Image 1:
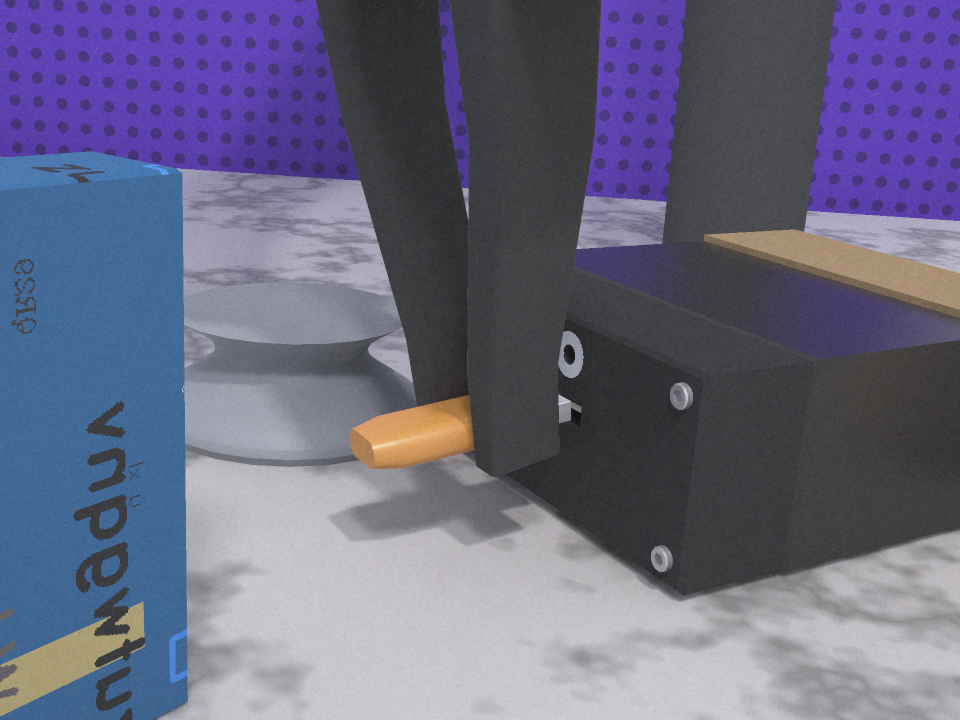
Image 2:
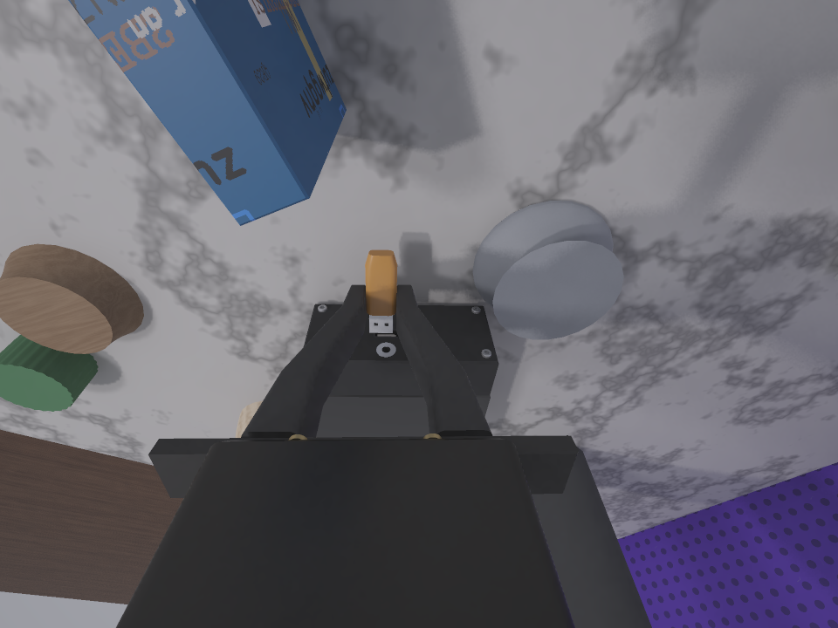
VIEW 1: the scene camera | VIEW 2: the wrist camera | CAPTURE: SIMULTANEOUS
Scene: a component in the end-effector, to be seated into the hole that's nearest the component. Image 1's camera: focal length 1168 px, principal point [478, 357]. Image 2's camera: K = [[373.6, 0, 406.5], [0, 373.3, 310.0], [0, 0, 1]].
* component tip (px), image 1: [555, 401]
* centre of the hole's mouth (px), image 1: [564, 407]
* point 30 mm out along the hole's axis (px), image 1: [441, 424]
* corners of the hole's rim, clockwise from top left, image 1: [549, 387], [582, 405], [580, 427], [547, 408]
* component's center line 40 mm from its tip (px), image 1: [381, 443]
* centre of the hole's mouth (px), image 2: [386, 333]
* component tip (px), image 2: [381, 330]
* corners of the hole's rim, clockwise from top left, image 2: [375, 330], [398, 330], [398, 336], [374, 336]
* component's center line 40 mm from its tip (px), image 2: [381, 261]
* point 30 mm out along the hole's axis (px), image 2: [386, 288]
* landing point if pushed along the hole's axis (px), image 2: [381, 336]
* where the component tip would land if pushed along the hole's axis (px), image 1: [573, 399]
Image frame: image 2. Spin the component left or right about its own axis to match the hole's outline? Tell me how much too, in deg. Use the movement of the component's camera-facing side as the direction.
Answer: 0°
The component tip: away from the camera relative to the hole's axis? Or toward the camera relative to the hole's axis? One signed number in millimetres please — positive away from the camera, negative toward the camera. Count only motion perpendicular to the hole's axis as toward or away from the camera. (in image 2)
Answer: -2.5
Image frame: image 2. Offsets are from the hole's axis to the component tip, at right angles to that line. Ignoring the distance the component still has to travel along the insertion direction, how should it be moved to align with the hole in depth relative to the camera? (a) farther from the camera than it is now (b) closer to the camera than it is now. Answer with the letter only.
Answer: a
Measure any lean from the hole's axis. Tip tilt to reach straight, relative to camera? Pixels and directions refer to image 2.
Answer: 6° away from the camera.
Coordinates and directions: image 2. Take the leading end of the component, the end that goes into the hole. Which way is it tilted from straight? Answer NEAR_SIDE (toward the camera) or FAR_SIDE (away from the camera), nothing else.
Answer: NEAR_SIDE
